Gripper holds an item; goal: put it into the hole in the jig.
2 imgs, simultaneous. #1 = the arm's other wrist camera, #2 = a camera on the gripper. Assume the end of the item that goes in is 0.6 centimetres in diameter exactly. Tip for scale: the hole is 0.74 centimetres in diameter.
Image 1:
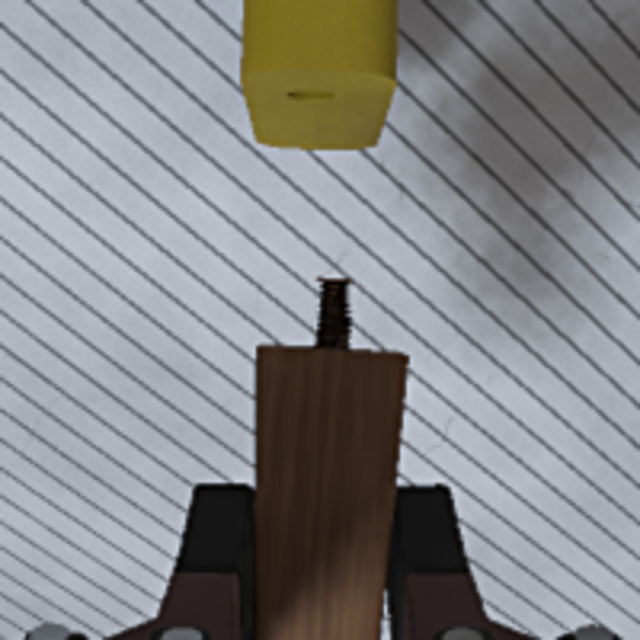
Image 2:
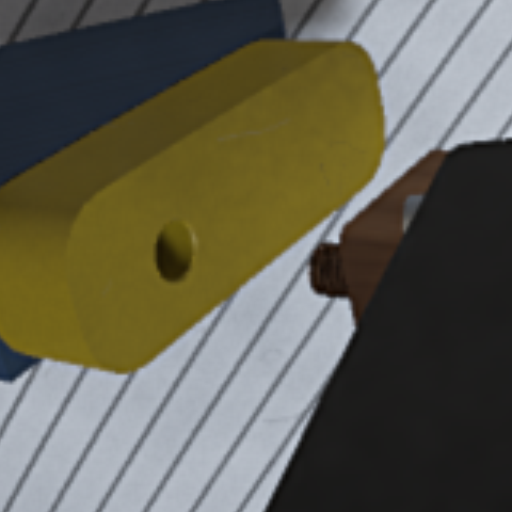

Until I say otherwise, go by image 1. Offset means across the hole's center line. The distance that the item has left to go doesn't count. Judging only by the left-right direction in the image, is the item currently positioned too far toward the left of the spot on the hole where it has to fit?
No
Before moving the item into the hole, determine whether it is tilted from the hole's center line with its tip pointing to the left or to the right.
right
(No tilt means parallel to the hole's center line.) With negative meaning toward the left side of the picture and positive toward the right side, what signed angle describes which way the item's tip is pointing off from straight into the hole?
+1.9°
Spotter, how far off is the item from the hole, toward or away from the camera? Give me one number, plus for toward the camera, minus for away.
+7.2 mm
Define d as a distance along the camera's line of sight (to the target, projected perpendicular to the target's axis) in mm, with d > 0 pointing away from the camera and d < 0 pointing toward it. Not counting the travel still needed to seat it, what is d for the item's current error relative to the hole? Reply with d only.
-7.2
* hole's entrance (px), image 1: (311, 96)
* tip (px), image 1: (335, 278)
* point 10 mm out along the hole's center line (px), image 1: (309, 160)
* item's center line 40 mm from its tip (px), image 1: (320, 550)
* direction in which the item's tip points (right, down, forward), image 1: [0.06, -1.00, 0.08]
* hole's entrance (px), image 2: (176, 251)
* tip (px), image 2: (321, 268)
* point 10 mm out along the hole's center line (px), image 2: (237, 258)
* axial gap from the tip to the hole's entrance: 28.4 mm
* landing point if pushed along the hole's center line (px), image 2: (130, 246)
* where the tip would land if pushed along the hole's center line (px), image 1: (340, 87)
